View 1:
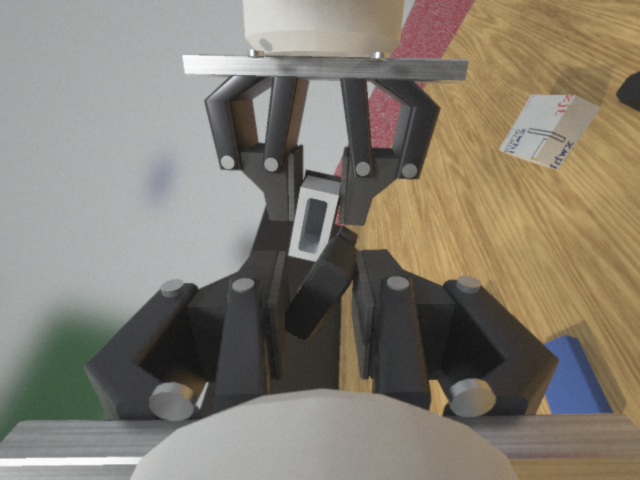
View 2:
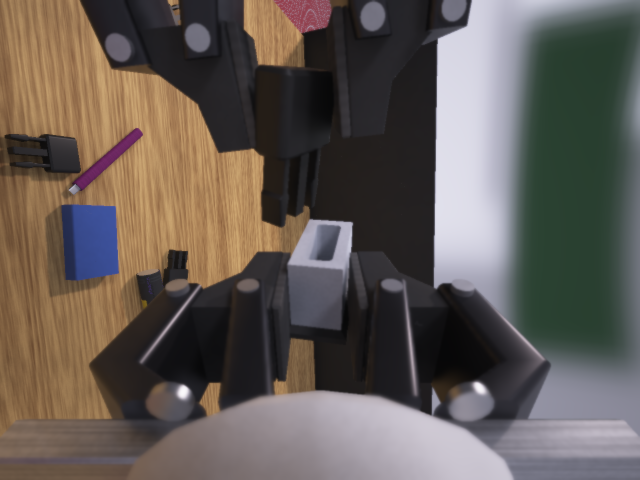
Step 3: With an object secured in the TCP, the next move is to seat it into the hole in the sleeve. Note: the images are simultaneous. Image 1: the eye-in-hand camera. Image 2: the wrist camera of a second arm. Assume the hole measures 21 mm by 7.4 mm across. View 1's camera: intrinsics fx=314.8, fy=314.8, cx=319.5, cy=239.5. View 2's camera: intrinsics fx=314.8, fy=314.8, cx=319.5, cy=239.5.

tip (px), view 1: [337, 250]
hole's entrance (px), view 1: [312, 226]
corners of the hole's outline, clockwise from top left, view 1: [307, 197], [328, 201], [316, 254], [297, 250]
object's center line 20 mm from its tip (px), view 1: [325, 275]
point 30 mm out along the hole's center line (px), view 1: [299, 266]
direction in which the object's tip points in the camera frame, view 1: [0.22, -0.34, 0.91]
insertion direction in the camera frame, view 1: [0.10, -0.40, 0.91]
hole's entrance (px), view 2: [323, 240]
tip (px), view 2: [289, 212]
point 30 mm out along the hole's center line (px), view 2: [324, 125]
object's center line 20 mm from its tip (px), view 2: [295, 140]
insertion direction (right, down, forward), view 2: [0.00, 0.89, 0.46]
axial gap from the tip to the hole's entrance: 5.9 mm
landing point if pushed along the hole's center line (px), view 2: [290, 231]
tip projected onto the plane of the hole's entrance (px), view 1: [338, 243]

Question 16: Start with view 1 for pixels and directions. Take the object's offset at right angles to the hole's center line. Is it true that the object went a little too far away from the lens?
Yes

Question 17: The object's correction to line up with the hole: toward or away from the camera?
Toward

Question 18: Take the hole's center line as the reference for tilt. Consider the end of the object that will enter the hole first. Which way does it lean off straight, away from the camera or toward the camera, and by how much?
Away from the camera, 2°

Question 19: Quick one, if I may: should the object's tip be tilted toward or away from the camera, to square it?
Toward

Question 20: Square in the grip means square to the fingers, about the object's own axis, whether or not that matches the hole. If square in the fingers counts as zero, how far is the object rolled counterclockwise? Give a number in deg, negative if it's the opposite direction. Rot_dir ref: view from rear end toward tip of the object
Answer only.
-30

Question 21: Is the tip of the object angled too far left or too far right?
Too far right

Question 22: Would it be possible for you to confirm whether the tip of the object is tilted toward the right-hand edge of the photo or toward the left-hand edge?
It is tilted toward the right-hand edge.

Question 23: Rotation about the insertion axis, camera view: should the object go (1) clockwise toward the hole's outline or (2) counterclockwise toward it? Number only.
2

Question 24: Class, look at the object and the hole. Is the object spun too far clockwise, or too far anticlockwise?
clockwise

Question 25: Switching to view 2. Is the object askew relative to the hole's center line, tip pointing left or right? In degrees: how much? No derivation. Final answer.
left, 7°

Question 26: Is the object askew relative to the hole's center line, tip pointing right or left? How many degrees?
left, 7°
